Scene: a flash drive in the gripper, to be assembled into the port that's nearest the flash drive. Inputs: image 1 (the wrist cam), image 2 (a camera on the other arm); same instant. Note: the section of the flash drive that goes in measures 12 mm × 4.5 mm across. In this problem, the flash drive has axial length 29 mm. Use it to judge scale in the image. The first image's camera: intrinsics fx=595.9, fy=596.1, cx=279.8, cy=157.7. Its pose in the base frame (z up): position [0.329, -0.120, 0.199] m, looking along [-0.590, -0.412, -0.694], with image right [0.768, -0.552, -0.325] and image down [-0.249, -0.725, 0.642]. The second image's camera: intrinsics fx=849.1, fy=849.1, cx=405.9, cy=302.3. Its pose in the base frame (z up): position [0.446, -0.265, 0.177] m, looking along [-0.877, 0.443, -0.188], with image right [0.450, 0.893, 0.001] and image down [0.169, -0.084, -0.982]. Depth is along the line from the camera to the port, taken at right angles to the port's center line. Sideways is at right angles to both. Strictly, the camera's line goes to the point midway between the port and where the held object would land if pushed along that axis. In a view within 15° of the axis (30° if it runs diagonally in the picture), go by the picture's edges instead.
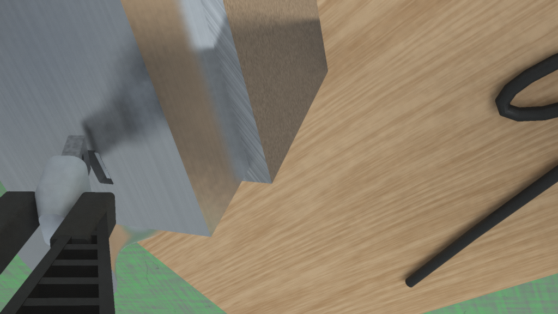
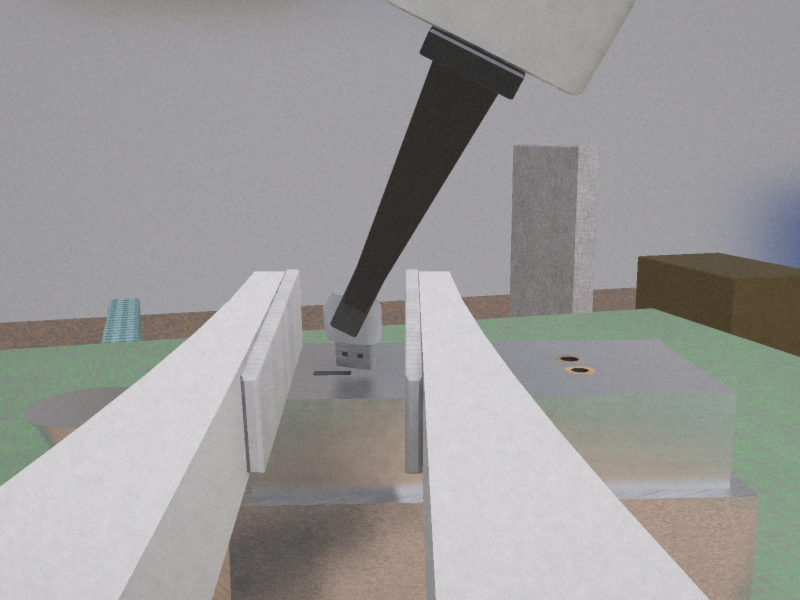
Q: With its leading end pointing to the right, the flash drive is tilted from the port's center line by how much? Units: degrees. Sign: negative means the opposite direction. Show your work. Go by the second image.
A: Leading end at (355, 364)
10 mm back along its center line: (353, 340)
If it were straight, that would be at (354, 335)
The difference has a component of 1.1 px to the left
At about 3.01 px/mm, that's 1.1 / 3.01 = 0.4 mm
Its back end leans asin(0.4 / 10) = 2° that way, so its leading end points to the right
Answer: 2

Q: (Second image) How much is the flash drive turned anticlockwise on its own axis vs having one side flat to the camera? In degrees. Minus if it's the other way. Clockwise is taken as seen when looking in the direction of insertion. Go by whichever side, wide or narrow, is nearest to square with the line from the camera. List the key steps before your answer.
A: Across its leading end, its midline runs from (337, 362) to (372, 366)
Square to the camera, that would run from (337, 365) to (372, 363)
So it's rolled about 17° clockwise
Answer: -17

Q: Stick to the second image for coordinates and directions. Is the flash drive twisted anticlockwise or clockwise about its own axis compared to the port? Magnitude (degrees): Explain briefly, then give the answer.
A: Across its leading end, its midline runs from (337, 362) to (372, 366)
Matched to the port, that would run from (337, 365) to (372, 364)
So it's rolled about 15° clockwise
Answer: clockwise, 15 degrees

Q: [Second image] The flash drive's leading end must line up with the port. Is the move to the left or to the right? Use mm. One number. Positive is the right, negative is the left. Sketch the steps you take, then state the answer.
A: Leading end at (355, 364), port at (332, 373)
Gap along the axis ≈ 2.6 mm
Pushed straight in, it lands at (355, 372)
Its miss has a component of 22.9 px to the right
Scale that way ≈ 2.98 px/mm
Offset = 22.9 / 2.98 = 7.7 mm
Answer: -7.7

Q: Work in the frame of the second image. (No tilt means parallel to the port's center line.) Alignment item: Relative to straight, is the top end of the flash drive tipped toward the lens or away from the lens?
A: The top end is tipped 22° toward the lens.

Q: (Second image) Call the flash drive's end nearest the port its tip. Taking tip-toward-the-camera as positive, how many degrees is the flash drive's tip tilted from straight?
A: -22 degrees

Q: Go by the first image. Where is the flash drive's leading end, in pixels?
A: (79, 152)

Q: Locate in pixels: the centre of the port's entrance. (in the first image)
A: (98, 167)

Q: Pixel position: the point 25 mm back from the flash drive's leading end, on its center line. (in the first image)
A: (59, 217)

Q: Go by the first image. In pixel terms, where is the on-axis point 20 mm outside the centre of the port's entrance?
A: (57, 217)

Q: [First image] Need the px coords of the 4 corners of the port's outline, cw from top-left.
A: (82, 149), (97, 150), (114, 184), (99, 183)

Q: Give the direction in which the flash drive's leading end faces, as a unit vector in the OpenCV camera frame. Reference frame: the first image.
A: [-0.06, -0.64, 0.77]

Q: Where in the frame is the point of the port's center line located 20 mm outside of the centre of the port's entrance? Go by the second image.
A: (331, 314)

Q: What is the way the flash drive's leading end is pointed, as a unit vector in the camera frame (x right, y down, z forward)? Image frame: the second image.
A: [0.01, 0.84, 0.55]

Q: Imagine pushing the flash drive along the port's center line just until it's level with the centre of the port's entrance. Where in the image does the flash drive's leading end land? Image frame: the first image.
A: (85, 146)
